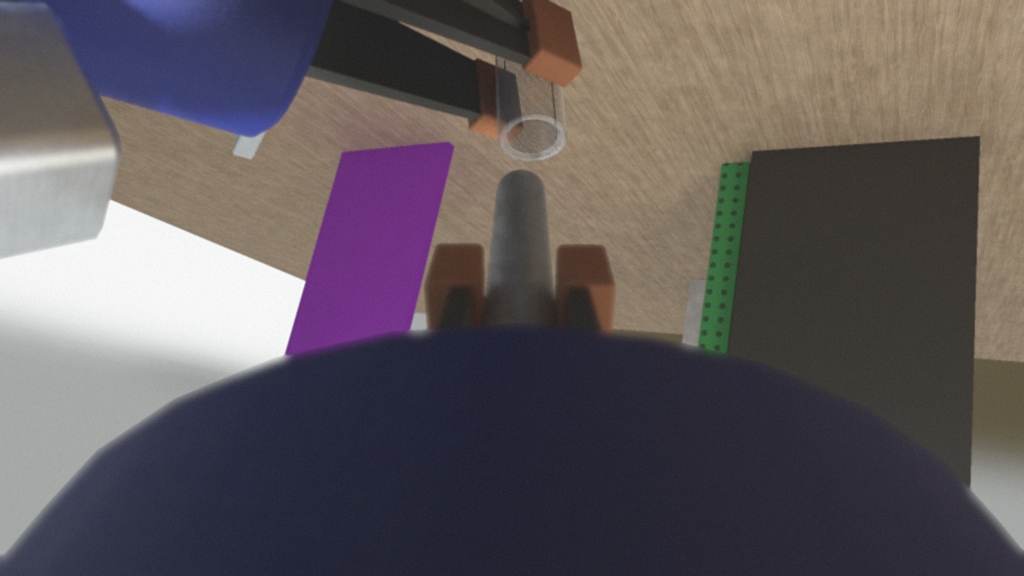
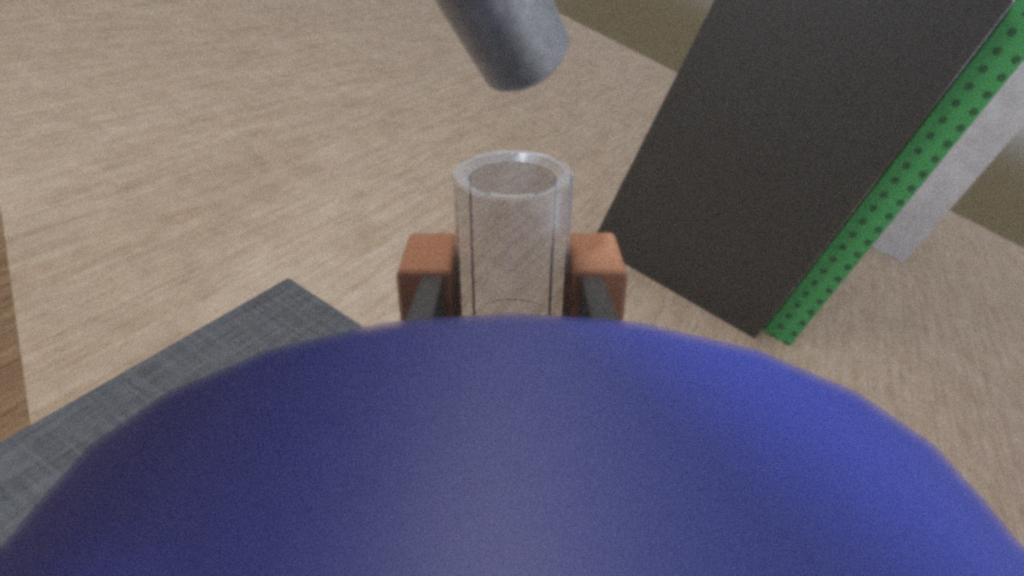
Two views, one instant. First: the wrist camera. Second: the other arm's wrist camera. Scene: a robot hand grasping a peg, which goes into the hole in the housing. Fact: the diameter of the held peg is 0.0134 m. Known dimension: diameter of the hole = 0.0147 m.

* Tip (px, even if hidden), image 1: (520, 191)
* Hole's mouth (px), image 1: (532, 139)
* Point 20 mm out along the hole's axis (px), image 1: (536, 195)
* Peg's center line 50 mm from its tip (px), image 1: (520, 272)
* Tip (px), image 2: (528, 62)
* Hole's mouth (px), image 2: (512, 172)
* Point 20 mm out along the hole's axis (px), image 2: (513, 46)
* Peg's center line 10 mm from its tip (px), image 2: (498, 5)
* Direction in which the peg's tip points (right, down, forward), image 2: [0.43, 0.50, 0.76]
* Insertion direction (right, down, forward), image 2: [-0.01, 0.83, 0.55]
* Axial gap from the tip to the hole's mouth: 18.6 mm
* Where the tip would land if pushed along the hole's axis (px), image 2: (526, 181)
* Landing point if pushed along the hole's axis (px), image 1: (517, 139)
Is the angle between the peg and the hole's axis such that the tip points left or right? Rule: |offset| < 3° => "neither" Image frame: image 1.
neither
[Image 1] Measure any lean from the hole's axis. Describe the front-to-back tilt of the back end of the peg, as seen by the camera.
Leaning toward the camera
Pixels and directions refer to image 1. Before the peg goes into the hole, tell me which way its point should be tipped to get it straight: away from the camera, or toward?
Toward
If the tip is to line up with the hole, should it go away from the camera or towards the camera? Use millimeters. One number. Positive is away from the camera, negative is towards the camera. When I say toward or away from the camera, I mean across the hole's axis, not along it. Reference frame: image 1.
+0.5
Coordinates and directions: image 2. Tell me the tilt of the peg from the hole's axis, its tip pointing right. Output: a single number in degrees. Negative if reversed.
+25
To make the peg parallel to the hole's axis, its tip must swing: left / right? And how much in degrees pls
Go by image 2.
Left, 25°
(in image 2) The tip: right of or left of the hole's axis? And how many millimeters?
Right, 2.3 mm
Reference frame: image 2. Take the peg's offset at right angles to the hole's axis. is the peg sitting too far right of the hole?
yes
